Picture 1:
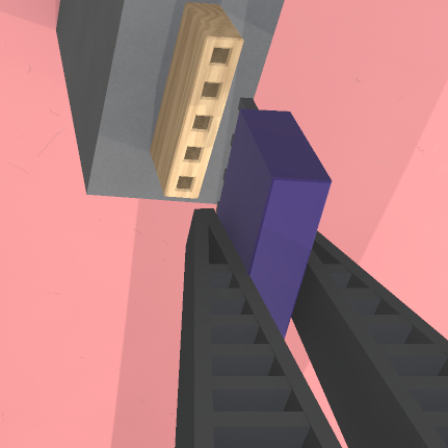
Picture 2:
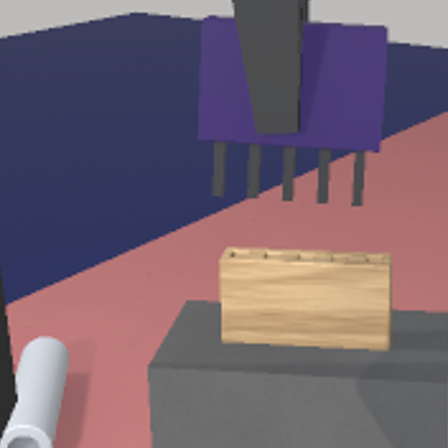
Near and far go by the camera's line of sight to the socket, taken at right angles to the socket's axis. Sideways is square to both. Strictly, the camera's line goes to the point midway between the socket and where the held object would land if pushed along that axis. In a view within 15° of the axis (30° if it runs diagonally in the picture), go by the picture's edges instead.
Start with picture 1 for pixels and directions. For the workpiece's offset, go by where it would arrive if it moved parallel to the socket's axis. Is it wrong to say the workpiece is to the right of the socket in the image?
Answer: No

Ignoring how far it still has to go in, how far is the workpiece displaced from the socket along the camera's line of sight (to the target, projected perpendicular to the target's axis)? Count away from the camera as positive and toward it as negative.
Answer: +5.1 mm

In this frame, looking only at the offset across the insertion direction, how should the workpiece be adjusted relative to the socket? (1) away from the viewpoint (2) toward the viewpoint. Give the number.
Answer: 2

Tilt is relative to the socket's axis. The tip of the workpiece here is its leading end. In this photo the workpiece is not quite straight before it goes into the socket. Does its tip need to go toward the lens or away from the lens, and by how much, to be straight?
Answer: Toward the lens, 5°

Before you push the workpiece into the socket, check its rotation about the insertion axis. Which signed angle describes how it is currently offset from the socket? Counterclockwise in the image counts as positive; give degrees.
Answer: +3°

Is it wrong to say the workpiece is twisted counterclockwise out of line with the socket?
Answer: No

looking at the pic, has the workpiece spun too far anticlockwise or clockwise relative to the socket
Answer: anticlockwise

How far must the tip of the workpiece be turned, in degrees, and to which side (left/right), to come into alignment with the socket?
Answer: 2 degrees, left

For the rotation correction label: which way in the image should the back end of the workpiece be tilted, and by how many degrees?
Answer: Right, 2°
